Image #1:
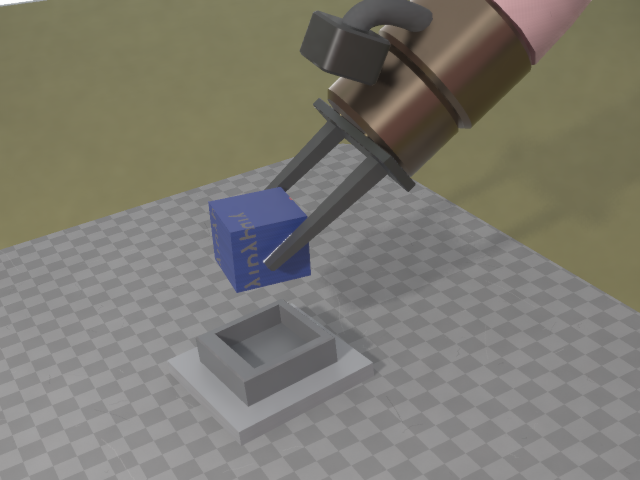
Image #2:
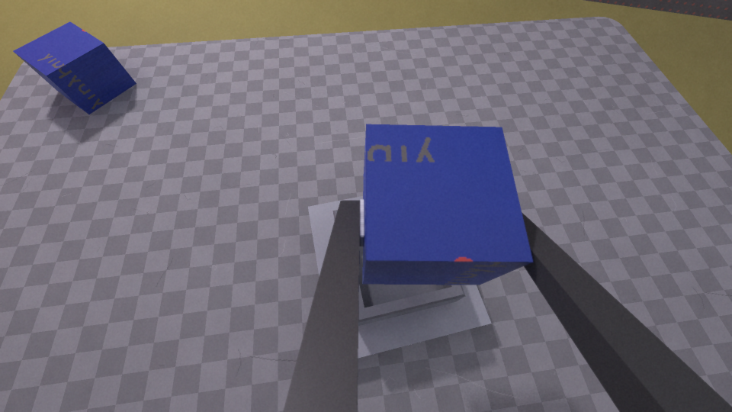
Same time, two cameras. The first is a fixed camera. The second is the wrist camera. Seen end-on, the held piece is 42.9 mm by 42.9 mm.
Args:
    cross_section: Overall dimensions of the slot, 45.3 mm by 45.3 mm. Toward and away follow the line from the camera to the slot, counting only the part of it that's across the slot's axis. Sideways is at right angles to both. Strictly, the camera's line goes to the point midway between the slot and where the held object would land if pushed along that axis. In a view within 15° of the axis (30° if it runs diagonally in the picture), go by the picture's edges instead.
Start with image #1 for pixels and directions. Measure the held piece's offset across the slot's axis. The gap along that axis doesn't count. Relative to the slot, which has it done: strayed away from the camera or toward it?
away
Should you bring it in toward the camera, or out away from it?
In toward the camera
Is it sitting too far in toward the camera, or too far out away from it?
Too far out away from it
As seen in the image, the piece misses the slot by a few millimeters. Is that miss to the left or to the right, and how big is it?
To the right, 2.9 mm
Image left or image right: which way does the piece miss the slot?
Image right
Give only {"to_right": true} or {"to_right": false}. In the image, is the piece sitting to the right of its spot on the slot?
{"to_right": true}
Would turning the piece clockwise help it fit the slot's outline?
No.
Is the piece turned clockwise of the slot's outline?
Yes.
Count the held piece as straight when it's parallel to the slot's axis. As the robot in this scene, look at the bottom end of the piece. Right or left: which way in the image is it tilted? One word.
left
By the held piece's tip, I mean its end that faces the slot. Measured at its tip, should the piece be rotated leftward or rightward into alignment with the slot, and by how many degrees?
Rightward, 2.9°
